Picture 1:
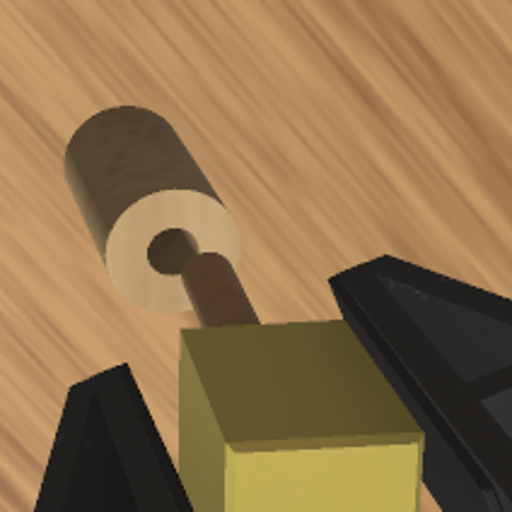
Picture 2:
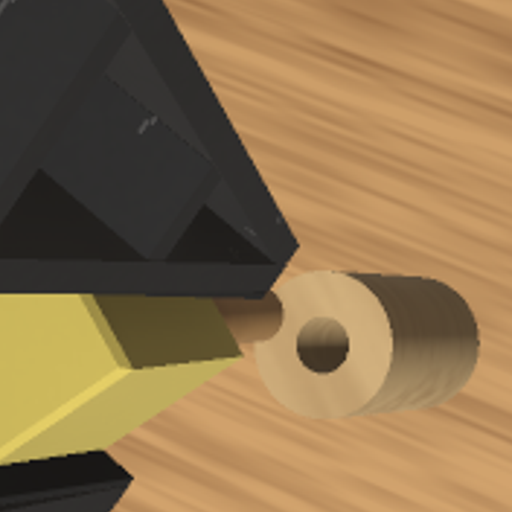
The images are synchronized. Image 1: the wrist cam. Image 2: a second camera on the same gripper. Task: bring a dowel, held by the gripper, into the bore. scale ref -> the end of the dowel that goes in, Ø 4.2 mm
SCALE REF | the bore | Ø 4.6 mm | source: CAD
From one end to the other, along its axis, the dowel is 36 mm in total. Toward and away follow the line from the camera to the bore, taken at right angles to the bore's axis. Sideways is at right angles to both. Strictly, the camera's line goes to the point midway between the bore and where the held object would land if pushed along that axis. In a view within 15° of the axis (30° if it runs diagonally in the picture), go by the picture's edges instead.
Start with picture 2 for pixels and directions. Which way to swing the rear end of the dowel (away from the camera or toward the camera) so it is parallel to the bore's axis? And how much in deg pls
toward, 1 deg
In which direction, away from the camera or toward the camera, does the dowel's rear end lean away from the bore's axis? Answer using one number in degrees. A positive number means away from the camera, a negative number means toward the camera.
1
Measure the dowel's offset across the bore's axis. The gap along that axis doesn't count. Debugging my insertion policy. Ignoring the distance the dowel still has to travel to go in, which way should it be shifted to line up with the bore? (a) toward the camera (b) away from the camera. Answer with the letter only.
a
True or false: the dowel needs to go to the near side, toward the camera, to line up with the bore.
True
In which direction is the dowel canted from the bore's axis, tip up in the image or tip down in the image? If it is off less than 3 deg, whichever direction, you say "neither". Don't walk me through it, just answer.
neither
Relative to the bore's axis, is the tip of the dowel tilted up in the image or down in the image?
up
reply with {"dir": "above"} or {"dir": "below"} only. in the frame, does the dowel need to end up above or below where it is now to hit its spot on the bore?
{"dir": "below"}
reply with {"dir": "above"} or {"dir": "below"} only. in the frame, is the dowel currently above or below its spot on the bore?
{"dir": "above"}
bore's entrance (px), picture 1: x=173, y=252
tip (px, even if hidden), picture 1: x=206, y=272
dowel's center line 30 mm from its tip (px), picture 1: x=298, y=471
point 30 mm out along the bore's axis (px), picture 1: x=266, y=421
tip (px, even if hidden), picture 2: x=261, y=313
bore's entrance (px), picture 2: x=322, y=345
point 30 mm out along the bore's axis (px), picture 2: x=151, y=348
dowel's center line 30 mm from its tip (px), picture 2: x=57, y=330
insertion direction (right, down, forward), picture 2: [0.31, 0.00, 0.95]
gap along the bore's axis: 10.0 mm
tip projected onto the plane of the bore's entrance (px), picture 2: x=311, y=314
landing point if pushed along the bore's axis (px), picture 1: x=178, y=224
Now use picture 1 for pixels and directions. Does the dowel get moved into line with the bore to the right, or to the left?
left
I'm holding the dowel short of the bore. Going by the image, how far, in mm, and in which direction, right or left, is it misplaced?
1.6 mm, right
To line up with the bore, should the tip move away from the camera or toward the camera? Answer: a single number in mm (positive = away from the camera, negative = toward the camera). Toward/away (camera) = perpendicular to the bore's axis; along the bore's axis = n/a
2.1
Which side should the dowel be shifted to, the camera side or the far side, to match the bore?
The far side, 2.1 mm.
